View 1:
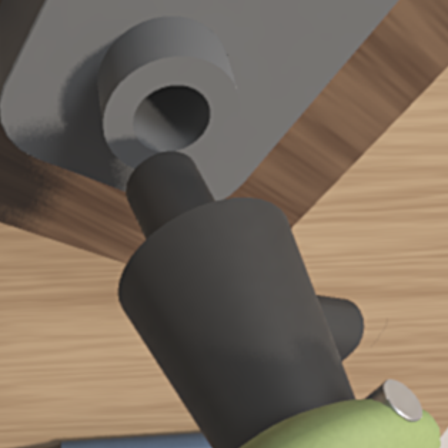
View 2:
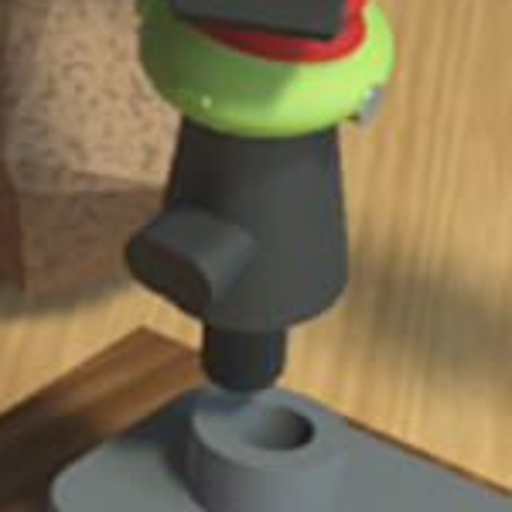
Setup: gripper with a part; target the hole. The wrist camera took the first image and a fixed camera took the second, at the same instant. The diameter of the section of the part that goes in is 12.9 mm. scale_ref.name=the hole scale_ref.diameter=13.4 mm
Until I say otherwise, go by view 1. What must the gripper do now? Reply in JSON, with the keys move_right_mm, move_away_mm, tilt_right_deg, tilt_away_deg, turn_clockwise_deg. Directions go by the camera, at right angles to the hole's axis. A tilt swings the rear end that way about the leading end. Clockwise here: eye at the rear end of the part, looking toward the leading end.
{"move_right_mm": 4.0, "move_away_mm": -4.8, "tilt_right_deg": -12, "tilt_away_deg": -6, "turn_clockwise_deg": 0}

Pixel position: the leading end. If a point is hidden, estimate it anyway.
(159, 180)

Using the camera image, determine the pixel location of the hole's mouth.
(171, 119)

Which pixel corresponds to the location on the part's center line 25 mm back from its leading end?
(215, 290)

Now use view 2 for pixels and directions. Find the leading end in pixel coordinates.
(242, 365)

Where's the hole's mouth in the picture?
(271, 427)

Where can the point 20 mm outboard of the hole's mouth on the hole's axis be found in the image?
(288, 312)

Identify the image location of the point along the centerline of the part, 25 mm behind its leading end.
(251, 239)

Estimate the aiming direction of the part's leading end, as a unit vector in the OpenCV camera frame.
[0.01, 0.71, 0.70]

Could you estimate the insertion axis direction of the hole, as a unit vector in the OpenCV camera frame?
[-0.07, 0.84, 0.53]

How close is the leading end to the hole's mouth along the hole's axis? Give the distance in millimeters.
8.4 mm

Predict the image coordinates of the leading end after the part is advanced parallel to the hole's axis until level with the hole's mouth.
(235, 412)

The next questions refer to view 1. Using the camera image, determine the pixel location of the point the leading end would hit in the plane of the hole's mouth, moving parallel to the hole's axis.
(153, 147)

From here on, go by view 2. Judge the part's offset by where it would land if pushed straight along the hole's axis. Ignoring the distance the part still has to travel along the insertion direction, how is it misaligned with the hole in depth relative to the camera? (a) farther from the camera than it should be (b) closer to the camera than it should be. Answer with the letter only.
a

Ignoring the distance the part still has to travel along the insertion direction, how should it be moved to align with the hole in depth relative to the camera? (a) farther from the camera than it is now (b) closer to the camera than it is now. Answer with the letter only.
b
